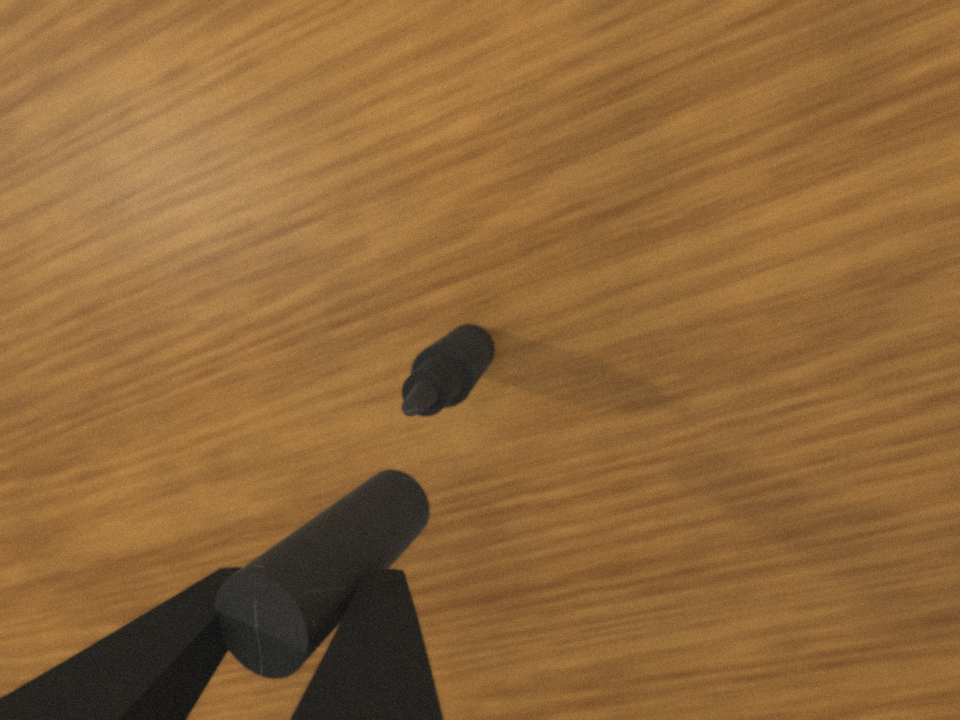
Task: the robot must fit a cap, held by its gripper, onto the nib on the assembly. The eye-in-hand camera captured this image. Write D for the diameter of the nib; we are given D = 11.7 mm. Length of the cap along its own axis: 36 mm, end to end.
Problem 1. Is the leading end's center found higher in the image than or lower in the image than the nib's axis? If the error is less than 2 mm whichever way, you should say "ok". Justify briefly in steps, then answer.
Leading end at [396, 504], nib at [409, 408]
Gap along the axis ≈ 6.8 mm
Pushed straight on, it lands at [407, 488]
Its miss has a component of 80.7 px down in the image
Scale that way ≈ 4.62 px/mm
Offset = 80.7 / 4.62 = 17.5 mm
Final answer: Lower
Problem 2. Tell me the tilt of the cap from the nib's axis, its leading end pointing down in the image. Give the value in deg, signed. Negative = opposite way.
3
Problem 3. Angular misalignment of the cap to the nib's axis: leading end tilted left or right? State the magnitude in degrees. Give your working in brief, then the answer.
Leading end at [396, 504]
30 mm back along its center line: [292, 597]
If it were straight, that would be at [324, 612]
The difference has a component of 33.6 px left
At about 6.95 px/mm, that's 33.6 / 6.95 = 4.8 mm
Its tail end leans asin(4.8 / 30) = 9° that way, so its leading end points right
Final answer: 9 deg right
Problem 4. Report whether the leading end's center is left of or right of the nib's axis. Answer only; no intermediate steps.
Left
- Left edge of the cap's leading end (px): [364, 499]
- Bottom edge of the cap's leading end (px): [396, 538]
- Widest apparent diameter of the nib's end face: 17 px
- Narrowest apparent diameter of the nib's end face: 16 px
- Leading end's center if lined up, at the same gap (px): [399, 418]
